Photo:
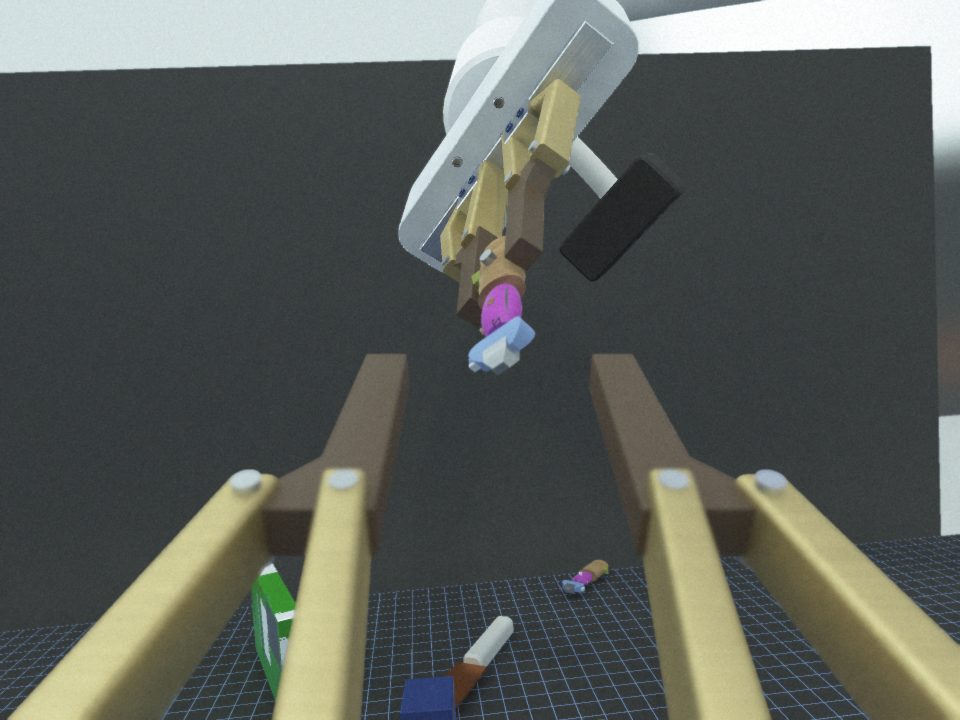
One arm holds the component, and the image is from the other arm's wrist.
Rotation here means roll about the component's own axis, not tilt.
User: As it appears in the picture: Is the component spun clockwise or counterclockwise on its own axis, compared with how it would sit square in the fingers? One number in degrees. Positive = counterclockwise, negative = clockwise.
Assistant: -14
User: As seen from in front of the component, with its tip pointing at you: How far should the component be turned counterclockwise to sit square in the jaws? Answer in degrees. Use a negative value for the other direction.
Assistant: 14
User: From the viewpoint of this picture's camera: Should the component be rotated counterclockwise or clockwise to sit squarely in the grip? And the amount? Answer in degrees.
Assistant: counterclockwise, 14°
